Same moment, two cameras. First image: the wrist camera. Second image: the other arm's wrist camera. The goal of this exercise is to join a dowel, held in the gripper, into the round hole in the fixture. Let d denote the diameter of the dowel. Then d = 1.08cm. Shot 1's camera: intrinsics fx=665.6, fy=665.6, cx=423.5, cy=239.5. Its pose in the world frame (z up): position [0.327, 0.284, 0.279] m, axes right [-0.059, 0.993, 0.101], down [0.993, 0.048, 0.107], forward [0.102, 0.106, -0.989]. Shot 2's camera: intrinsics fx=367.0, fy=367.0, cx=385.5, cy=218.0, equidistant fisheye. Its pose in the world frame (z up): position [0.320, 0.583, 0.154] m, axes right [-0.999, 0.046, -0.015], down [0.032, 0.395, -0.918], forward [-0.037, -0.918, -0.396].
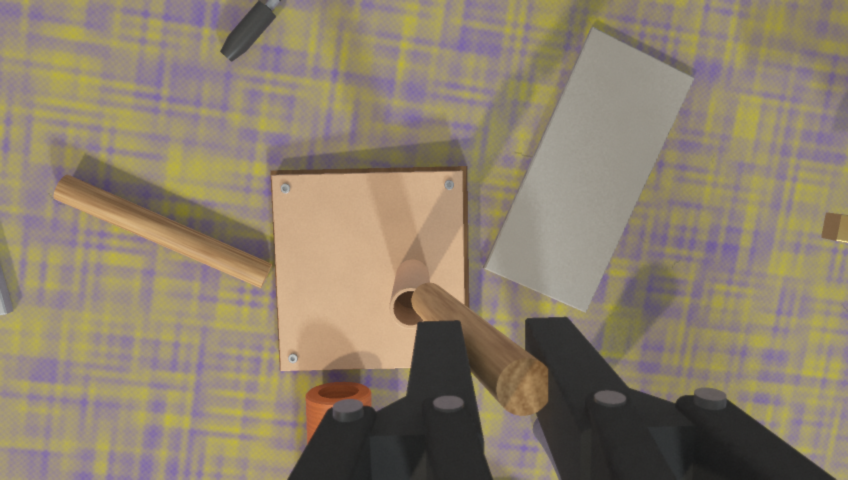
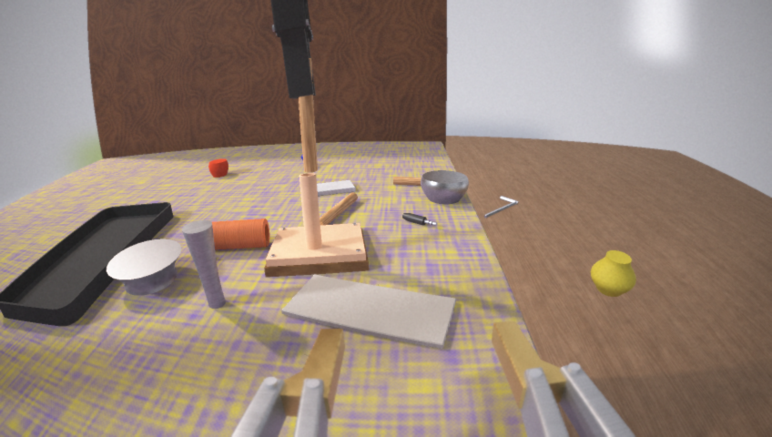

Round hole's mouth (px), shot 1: (410, 308)
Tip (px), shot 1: (428, 299)
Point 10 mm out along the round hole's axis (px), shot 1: (410, 315)
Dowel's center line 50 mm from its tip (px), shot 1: (472, 339)
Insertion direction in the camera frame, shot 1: [-0.01, -0.11, 0.99]
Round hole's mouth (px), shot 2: (307, 174)
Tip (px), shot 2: (311, 170)
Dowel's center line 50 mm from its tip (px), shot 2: (306, 107)
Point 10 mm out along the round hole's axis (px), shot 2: (306, 162)
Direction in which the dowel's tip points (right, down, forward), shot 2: [0.00, 0.88, 0.48]
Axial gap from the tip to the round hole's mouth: 5 mm
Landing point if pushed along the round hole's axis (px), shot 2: (311, 175)
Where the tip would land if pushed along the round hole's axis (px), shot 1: (428, 297)
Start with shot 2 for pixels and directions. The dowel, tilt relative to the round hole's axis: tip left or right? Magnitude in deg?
Right, 1°
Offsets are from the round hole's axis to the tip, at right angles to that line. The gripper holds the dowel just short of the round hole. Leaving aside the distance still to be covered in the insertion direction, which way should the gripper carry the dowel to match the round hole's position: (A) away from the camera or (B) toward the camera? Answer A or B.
A
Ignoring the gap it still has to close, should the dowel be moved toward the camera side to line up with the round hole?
No
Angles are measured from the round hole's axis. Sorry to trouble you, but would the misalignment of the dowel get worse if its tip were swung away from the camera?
Yes
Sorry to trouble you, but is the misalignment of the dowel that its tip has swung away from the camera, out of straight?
Yes
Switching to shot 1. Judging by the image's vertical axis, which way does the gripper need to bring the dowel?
Down
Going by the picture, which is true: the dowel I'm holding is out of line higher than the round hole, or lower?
higher
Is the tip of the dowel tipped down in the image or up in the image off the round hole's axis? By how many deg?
Down, 1°
